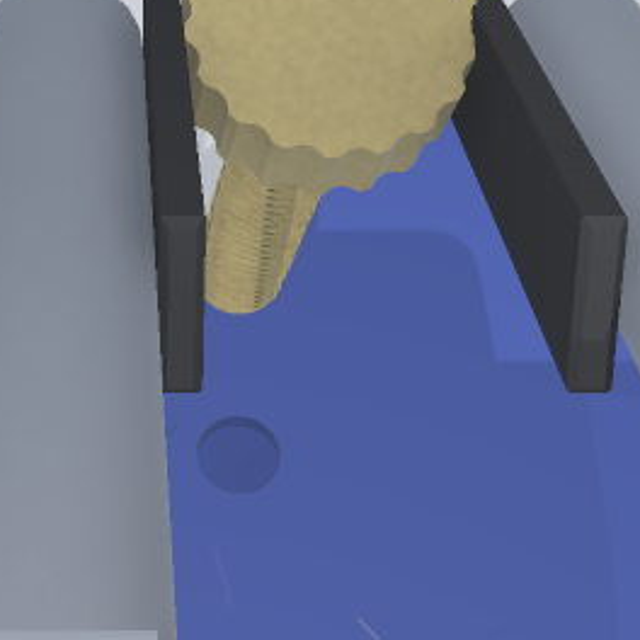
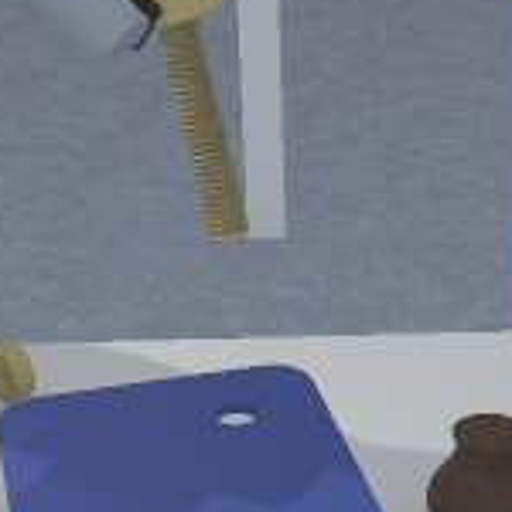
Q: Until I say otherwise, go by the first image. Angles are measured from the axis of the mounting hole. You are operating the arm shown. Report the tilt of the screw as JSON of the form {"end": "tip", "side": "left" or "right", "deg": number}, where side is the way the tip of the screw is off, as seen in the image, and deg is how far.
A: {"end": "tip", "side": "left", "deg": 5}

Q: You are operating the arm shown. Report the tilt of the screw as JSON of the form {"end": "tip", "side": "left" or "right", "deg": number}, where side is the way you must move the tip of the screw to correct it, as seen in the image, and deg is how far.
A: {"end": "tip", "side": "right", "deg": 5}

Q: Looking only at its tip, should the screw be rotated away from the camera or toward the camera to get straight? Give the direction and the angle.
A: Toward the camera, 10°

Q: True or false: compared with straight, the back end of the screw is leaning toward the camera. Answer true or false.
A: true

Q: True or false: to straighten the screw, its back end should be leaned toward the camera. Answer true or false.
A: false

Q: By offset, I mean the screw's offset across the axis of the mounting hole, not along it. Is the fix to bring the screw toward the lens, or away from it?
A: Away from the lens, 1 mm.

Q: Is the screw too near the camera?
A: Yes

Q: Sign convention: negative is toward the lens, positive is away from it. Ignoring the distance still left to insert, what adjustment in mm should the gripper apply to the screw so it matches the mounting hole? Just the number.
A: 1

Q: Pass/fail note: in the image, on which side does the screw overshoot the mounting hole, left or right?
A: Left
